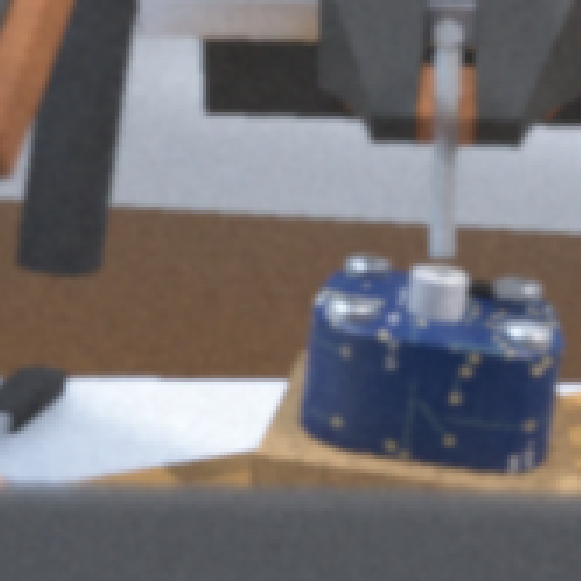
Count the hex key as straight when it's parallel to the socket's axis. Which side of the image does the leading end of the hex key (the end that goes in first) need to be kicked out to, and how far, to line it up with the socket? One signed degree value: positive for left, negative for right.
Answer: 5.9°

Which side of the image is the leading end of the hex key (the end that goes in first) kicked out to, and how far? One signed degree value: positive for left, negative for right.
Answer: -5.9°

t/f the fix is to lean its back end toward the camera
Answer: true
